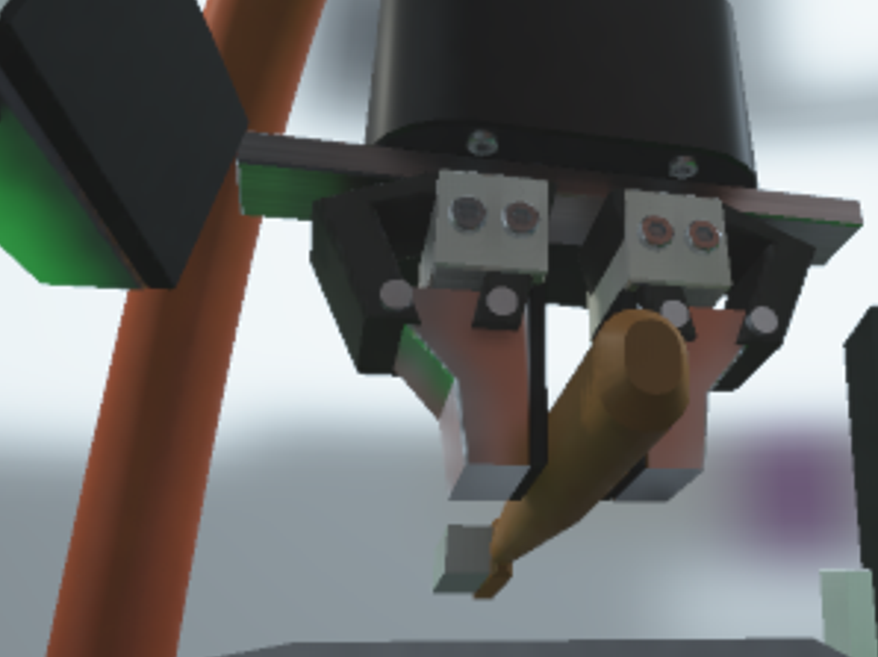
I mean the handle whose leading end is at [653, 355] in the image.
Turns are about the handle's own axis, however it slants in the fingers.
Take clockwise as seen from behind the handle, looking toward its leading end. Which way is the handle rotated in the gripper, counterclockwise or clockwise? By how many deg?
2.0 degrees counterclockwise
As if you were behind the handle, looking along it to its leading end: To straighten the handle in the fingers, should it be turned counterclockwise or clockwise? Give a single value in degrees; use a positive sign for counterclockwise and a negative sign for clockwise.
-2.0
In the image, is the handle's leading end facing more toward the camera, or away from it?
Toward
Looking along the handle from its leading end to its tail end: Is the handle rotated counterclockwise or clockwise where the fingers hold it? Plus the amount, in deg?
2.0 degrees clockwise
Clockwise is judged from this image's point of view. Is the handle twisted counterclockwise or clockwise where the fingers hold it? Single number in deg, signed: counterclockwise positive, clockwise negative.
-2.0
